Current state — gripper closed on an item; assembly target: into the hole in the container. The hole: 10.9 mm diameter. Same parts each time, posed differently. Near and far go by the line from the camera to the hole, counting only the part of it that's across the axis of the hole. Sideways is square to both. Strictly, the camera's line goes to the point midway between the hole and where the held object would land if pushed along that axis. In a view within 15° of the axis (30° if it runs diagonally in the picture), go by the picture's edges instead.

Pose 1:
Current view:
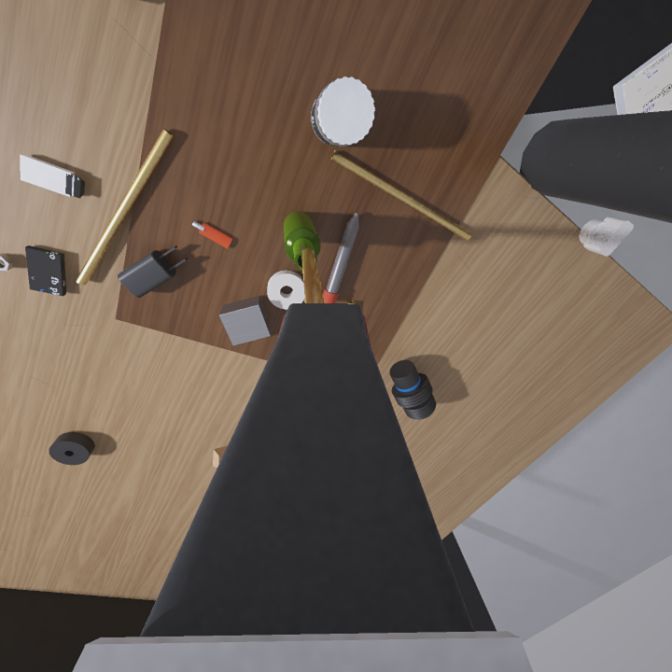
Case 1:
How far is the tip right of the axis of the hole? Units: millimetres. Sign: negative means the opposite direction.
2.4
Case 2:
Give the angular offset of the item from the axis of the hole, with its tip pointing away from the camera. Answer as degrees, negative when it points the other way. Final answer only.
2.6
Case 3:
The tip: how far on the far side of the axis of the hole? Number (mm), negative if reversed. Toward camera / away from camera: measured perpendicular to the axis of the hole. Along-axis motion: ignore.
-3.9
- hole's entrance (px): (306, 260)
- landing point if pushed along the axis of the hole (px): (308, 254)

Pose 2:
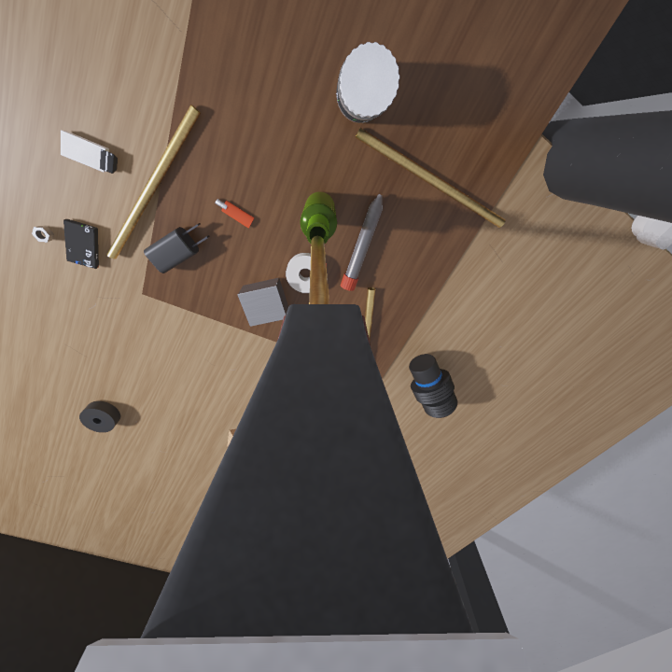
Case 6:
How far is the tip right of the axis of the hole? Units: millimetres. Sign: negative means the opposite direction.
-0.1
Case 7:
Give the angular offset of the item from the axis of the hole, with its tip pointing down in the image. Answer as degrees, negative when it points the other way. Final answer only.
-1.1
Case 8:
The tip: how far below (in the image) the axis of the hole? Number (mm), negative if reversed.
4.5
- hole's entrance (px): (317, 234)
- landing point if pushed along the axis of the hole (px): (317, 241)

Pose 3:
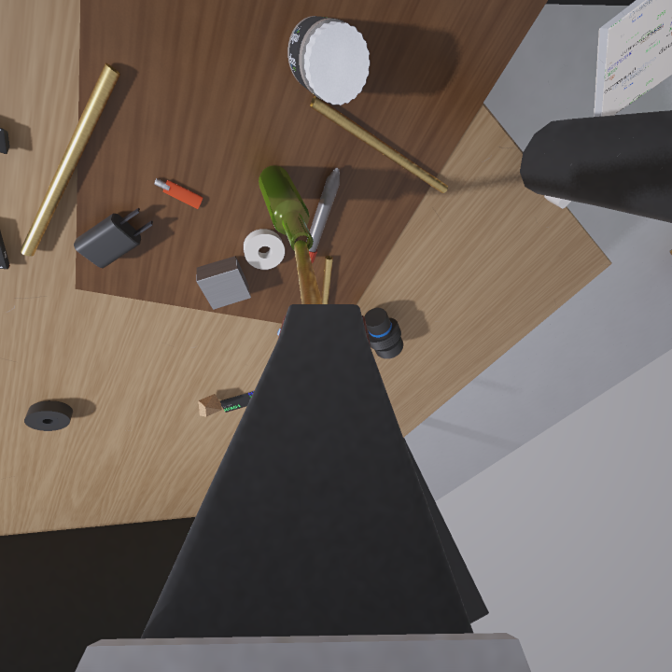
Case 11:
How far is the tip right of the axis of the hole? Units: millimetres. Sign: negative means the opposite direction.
-2.0
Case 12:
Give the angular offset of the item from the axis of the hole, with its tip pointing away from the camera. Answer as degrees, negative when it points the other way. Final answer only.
17.4
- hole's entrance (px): (302, 243)
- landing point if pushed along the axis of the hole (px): (299, 244)

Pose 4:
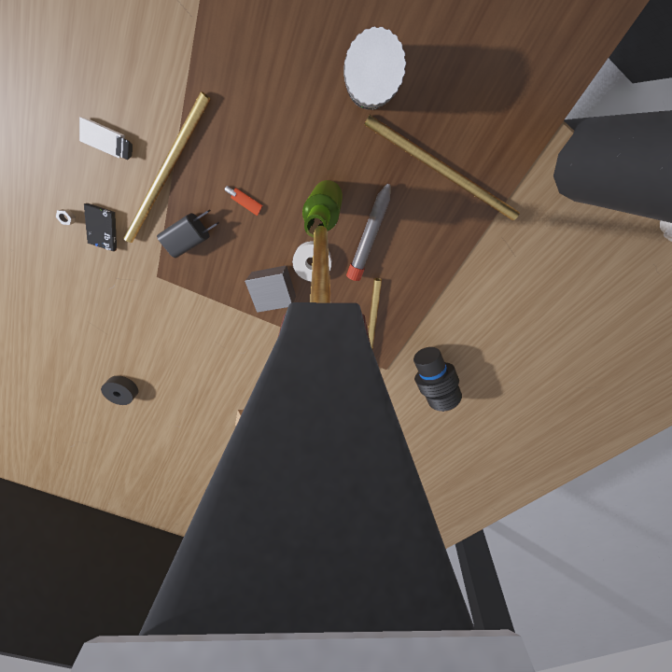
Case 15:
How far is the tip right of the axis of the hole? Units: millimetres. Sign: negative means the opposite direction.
4.4
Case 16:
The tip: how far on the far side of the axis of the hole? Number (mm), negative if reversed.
0.5
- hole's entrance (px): (315, 226)
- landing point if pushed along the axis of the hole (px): (321, 230)

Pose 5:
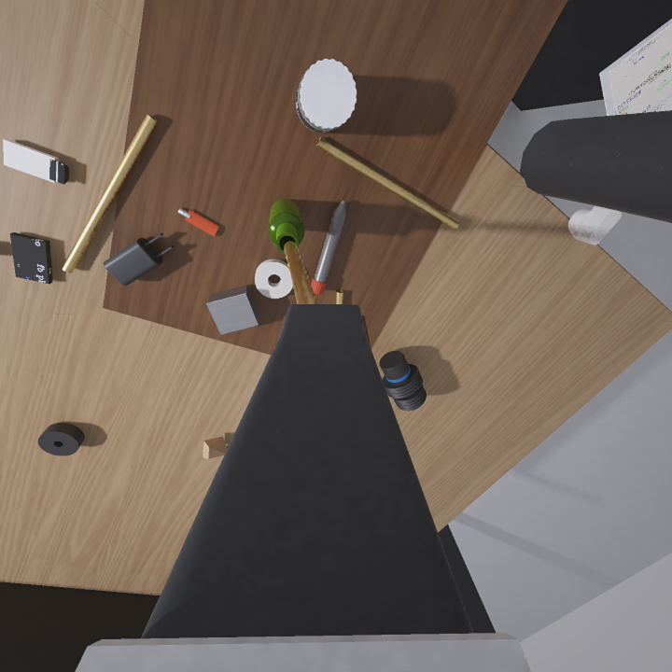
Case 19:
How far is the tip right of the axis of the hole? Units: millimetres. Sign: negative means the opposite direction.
1.7
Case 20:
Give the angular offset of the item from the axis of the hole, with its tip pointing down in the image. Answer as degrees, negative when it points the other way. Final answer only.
0.2
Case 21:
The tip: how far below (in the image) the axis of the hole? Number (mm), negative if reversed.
0.7
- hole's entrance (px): (287, 243)
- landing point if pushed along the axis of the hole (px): (290, 244)
